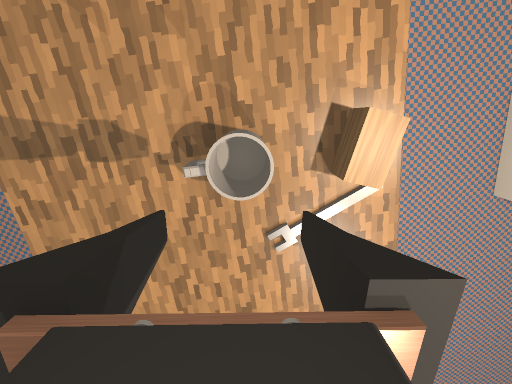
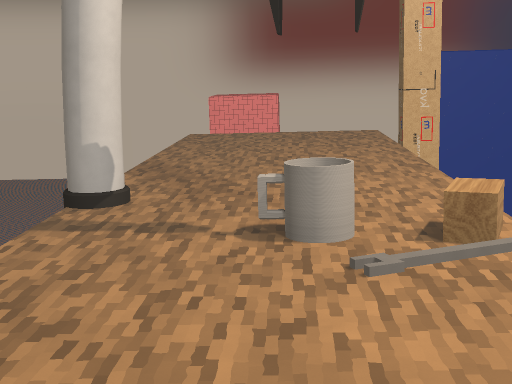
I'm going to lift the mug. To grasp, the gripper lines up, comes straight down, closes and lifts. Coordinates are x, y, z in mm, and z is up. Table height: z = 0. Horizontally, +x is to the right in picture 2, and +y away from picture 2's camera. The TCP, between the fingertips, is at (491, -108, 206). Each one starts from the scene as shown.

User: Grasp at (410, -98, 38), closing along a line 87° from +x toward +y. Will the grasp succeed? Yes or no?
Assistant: No

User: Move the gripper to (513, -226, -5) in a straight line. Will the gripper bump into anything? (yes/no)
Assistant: yes

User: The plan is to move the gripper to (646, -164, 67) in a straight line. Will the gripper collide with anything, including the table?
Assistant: No.

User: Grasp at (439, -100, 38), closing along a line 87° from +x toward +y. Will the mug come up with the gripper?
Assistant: Yes.

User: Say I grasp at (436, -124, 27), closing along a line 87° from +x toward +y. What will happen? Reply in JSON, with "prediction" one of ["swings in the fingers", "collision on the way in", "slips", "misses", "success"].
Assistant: {"prediction": "success"}

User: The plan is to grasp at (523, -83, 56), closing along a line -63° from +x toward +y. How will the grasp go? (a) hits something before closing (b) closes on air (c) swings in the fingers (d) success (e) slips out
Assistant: e

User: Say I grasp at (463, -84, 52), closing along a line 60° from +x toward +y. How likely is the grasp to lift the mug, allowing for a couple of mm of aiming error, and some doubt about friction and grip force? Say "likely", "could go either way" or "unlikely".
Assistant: likely

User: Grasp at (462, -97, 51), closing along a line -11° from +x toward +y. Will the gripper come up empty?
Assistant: No.

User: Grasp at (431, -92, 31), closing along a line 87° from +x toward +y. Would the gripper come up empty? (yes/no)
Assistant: no

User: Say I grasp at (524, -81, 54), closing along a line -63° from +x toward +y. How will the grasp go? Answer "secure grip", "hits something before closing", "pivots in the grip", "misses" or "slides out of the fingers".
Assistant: slides out of the fingers

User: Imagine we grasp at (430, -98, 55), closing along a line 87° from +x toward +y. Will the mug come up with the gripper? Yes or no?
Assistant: Yes

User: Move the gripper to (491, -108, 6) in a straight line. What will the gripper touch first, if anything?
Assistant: The mug

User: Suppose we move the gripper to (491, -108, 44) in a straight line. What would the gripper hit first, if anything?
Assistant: The mug
